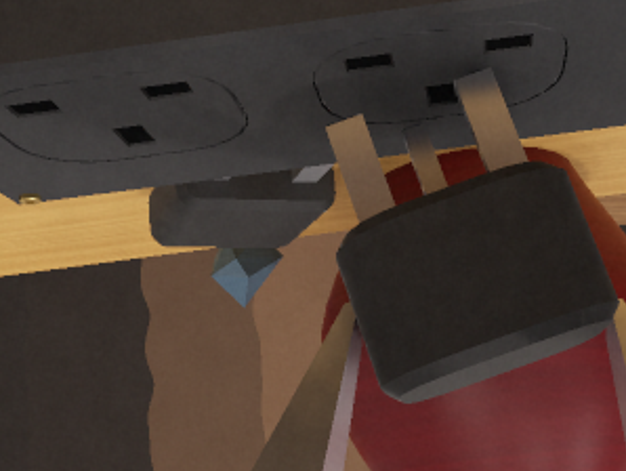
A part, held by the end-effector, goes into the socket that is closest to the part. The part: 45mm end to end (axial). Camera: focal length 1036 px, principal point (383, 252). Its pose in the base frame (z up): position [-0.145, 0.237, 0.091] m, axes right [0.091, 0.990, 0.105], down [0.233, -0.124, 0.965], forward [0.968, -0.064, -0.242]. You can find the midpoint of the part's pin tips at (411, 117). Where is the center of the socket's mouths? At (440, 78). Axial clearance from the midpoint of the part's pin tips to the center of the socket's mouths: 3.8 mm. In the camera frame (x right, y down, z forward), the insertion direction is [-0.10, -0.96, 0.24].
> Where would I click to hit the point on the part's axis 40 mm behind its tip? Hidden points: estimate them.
(493, 336)

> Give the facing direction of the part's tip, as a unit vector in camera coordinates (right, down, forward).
[-0.33, -0.92, 0.22]

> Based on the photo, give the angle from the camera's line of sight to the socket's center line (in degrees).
67 deg

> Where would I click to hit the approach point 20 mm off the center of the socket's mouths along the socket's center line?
(455, 192)

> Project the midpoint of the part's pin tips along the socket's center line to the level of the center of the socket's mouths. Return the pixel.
(408, 97)

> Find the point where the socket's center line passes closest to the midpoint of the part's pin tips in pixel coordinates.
(443, 99)

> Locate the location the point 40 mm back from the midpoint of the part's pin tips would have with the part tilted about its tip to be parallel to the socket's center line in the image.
(438, 348)

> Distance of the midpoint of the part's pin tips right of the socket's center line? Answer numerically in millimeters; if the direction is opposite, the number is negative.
-5.8

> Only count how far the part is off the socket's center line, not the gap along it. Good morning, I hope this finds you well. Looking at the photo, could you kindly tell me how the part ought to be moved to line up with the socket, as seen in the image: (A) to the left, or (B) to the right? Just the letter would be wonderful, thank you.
B

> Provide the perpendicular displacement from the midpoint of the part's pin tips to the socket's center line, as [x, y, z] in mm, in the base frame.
[-6.4, 5.8, 0.0]

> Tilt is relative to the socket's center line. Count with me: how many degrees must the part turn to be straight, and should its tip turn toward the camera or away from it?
2 degrees, away from the camera.

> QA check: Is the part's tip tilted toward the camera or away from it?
The tip is tilted 2° toward the camera.

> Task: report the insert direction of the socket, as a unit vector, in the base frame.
[0.00, 0.00, -1.00]

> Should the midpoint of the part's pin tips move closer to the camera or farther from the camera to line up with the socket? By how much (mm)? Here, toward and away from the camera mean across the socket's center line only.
Closer, 6.4 mm

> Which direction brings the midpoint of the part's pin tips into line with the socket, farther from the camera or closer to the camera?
Closer

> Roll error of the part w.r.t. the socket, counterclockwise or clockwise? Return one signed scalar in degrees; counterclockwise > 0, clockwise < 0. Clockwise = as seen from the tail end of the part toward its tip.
0

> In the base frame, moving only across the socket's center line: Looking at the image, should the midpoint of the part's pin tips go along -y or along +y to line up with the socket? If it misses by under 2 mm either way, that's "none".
+y

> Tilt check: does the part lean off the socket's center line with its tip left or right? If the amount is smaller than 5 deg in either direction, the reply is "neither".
Left

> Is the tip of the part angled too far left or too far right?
Too far left

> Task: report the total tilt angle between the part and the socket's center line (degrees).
13 deg
